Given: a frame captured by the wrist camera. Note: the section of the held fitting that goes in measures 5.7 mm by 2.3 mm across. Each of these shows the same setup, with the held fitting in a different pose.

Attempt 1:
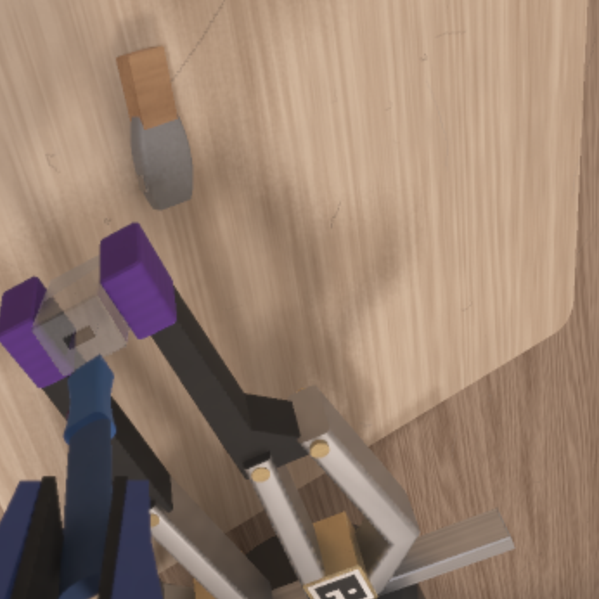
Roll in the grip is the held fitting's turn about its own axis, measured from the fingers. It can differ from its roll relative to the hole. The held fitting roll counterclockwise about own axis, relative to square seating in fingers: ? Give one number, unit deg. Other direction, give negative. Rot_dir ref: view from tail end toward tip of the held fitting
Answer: +32.1
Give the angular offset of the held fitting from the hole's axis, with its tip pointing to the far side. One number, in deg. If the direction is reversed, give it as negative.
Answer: +4.0
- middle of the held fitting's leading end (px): (91,366)

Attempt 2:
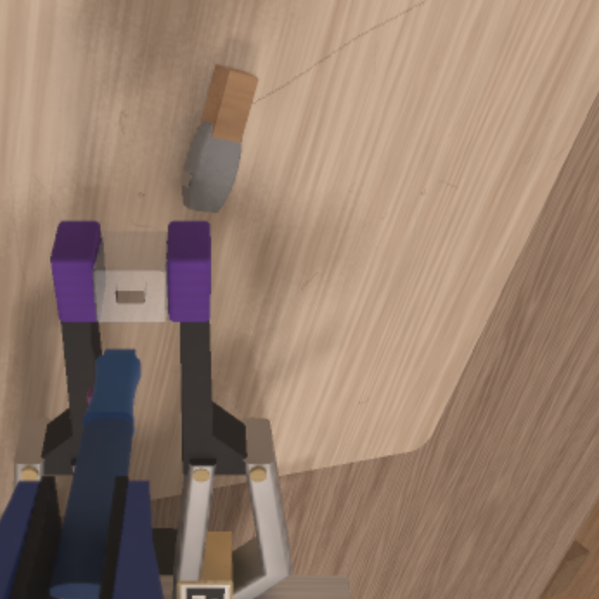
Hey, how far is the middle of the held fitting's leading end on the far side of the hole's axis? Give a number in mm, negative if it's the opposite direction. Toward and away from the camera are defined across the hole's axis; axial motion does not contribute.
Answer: 0
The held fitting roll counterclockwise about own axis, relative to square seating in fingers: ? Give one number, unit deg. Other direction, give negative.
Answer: 0.0
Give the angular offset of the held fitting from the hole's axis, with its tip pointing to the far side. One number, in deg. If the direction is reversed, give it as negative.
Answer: 0.0
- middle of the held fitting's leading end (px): (120,354)

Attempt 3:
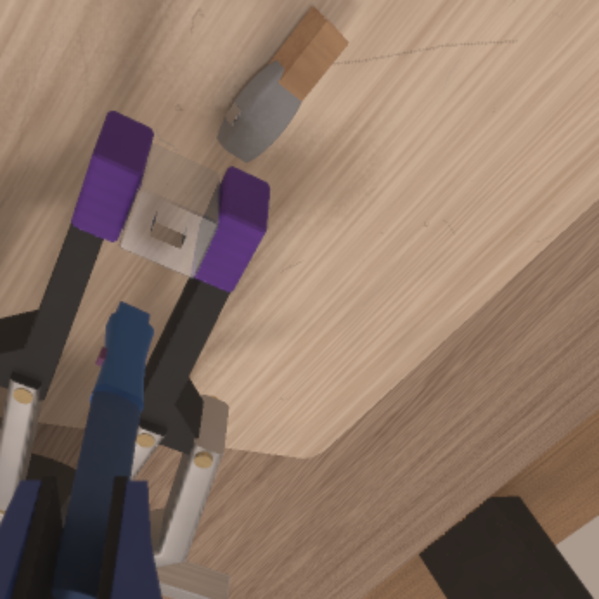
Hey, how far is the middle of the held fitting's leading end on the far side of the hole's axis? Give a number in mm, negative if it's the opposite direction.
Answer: +9
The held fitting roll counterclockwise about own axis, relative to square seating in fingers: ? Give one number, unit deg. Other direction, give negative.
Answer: -26.7
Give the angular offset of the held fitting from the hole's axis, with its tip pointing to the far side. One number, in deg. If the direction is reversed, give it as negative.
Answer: -4.4
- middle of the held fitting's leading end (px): (133,312)
